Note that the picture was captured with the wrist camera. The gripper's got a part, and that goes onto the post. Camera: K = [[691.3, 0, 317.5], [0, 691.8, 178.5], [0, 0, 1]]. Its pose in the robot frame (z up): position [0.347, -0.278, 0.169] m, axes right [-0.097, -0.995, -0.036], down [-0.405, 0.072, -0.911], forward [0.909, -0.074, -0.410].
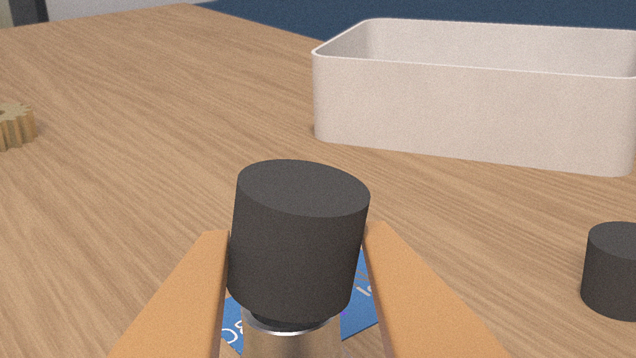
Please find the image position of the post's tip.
[290, 303]
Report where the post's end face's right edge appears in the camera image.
[337, 300]
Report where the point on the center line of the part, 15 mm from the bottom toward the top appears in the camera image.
[296, 234]
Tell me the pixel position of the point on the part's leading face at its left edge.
[225, 280]
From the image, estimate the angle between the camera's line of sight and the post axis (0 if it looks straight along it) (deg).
55.7
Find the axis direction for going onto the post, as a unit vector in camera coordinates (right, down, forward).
[0.04, 0.91, 0.41]
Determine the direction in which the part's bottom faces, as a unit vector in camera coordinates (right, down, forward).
[-0.15, 0.91, 0.39]
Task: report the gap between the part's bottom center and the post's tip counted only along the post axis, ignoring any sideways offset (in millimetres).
8.0
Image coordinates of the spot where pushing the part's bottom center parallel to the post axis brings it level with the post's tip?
[290, 312]
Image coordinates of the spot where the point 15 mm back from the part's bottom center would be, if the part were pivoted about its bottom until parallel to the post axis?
[285, 234]
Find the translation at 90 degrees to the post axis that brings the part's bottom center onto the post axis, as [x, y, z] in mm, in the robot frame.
[4.0, -0.2, 0.0]
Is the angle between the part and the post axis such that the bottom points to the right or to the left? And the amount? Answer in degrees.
10.7 degrees left
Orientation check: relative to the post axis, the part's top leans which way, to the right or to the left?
Right
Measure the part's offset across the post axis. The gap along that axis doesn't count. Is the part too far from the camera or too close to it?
Too close to the camera, by 4.0 mm.
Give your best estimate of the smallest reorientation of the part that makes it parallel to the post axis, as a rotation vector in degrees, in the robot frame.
[-11, 0, 0]
